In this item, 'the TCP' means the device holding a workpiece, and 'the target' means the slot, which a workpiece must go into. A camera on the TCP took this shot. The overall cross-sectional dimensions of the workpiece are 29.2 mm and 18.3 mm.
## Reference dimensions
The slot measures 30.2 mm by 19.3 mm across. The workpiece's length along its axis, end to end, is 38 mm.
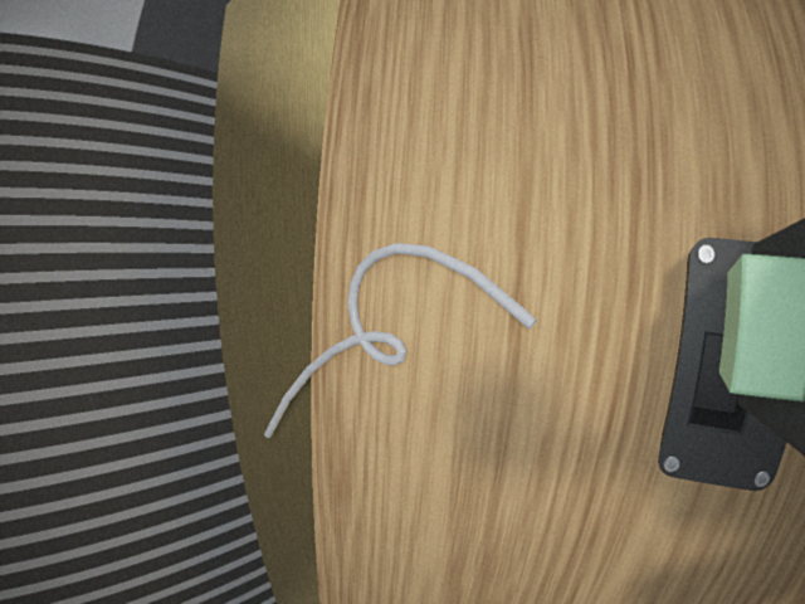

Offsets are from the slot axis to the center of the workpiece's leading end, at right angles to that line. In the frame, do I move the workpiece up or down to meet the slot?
down

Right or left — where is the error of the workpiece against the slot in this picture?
Right

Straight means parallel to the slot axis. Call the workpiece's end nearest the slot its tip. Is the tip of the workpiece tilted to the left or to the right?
The tip is tilted to the right.

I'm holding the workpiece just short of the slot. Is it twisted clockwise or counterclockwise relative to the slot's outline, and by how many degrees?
Counterclockwise, 2 degrees.

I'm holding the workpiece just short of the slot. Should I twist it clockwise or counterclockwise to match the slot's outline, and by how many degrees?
Clockwise, 2 degrees.

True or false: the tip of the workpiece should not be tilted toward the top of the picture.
False

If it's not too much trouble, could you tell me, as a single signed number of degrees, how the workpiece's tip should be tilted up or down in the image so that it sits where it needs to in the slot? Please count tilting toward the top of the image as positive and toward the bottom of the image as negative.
+5°

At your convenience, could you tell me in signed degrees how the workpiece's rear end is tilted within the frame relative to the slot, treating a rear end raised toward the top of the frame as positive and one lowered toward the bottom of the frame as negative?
+5°
